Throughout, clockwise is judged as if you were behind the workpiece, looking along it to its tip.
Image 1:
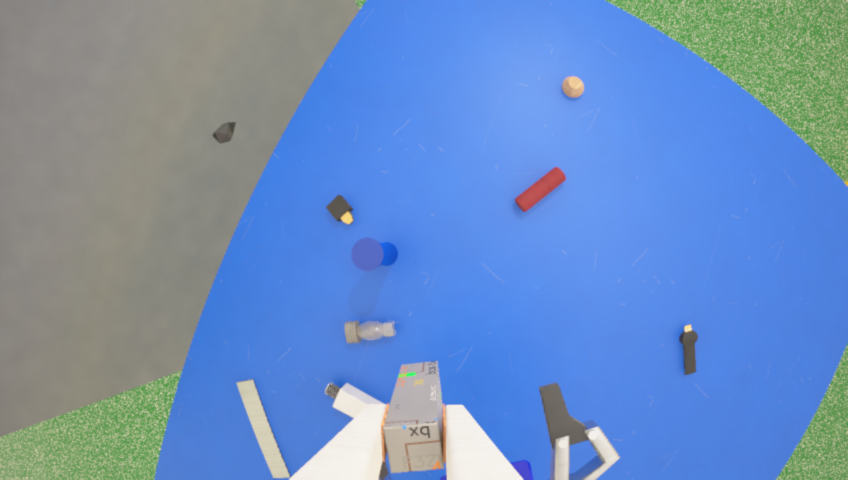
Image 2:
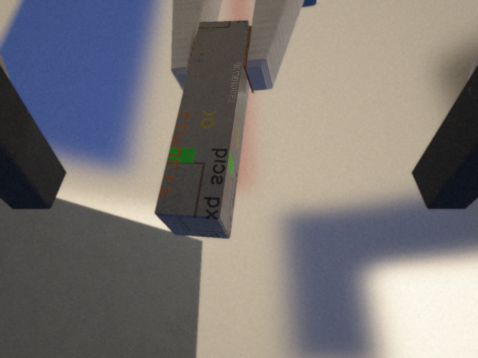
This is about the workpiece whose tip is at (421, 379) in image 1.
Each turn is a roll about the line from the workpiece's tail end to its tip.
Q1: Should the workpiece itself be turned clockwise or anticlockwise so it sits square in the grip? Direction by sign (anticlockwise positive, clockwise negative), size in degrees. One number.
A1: -7
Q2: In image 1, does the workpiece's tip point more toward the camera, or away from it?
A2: away
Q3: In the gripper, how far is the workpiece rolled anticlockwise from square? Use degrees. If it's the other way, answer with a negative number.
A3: 7
